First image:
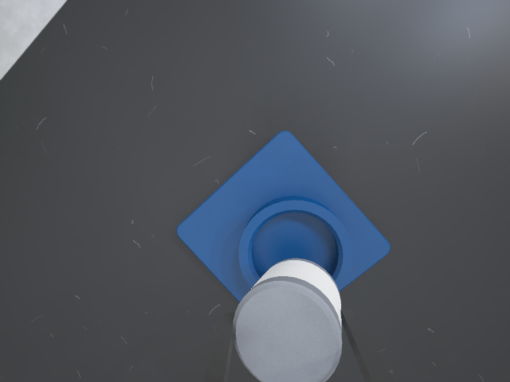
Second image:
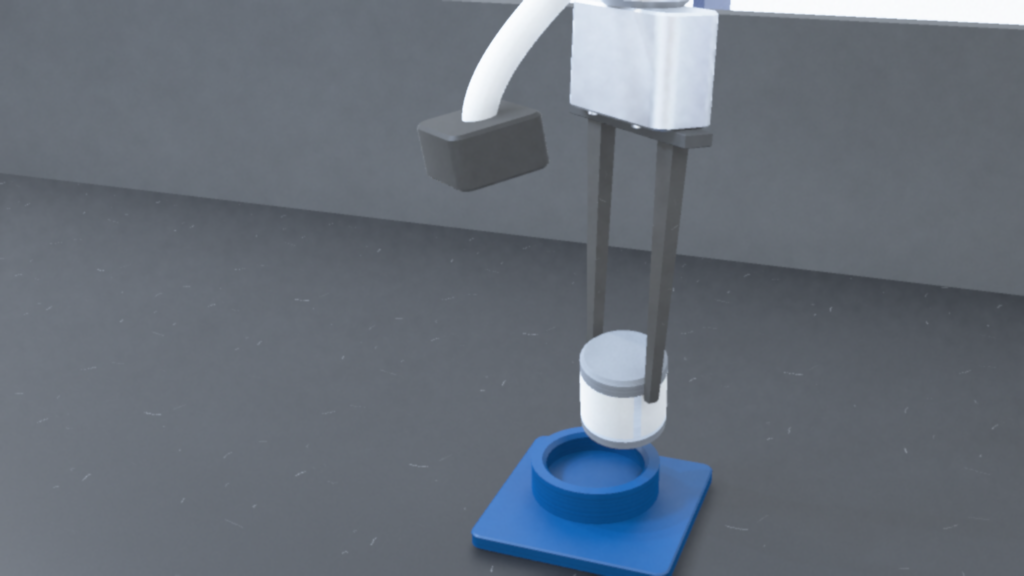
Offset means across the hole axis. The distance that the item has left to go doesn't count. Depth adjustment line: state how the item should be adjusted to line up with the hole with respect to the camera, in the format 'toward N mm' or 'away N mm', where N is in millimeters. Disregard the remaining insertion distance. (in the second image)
toward 10.1 mm
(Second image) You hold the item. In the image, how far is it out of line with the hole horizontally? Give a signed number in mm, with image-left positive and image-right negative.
-13.4 mm
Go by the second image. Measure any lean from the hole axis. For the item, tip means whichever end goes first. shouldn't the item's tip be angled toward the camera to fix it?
yes
